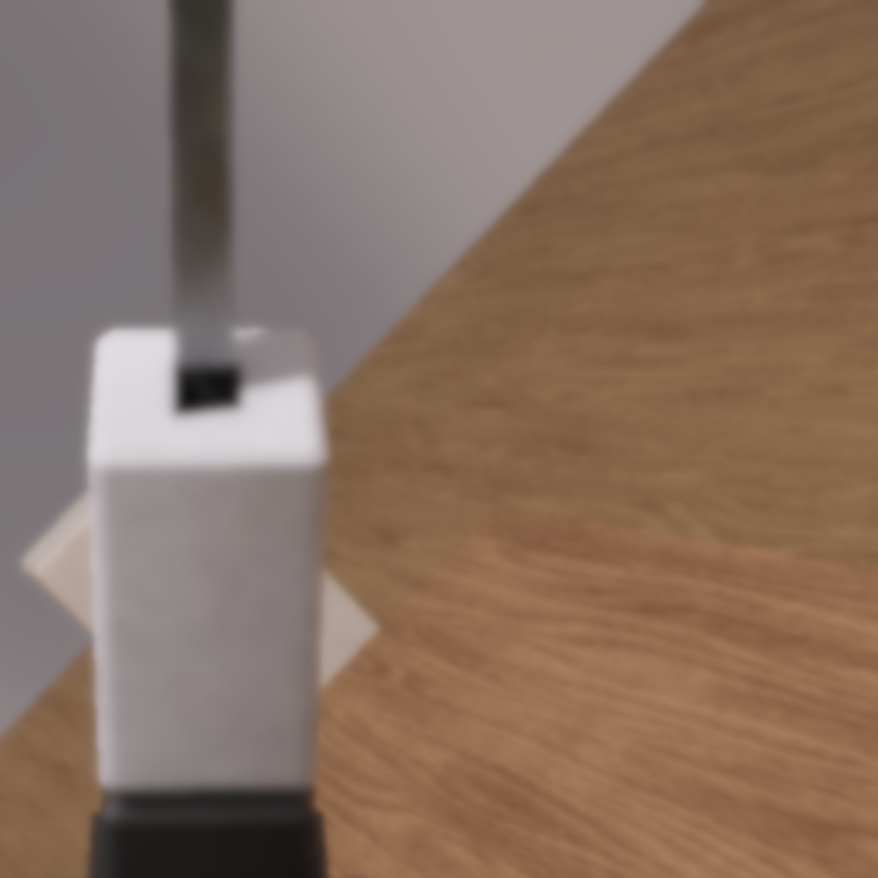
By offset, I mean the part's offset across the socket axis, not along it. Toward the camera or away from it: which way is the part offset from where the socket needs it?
Away
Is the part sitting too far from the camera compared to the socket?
Yes
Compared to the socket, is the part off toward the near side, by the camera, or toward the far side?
Toward the far side, 1.2 mm.
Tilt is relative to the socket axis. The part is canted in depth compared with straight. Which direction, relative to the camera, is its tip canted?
Toward the camera
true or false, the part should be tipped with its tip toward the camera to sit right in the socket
false
